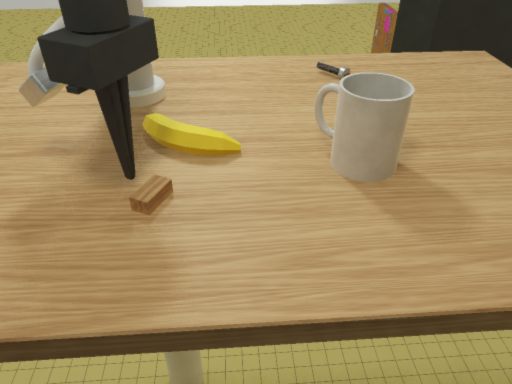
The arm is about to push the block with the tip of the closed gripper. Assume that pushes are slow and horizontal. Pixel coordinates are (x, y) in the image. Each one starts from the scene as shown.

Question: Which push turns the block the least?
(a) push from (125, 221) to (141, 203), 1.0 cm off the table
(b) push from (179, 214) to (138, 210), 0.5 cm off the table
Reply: (a)

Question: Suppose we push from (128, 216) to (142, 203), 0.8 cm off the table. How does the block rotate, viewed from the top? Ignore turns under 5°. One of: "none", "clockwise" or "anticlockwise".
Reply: none

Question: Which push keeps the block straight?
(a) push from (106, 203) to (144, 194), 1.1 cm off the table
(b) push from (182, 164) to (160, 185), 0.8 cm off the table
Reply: (b)

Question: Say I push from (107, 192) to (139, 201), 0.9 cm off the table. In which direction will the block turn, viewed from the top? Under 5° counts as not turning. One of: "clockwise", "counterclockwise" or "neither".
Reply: counterclockwise

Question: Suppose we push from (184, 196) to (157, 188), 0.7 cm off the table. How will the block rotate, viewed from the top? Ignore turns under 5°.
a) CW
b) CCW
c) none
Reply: b

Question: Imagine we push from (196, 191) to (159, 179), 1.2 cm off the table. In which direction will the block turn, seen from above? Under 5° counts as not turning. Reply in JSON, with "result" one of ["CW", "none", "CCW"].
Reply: {"result": "CCW"}
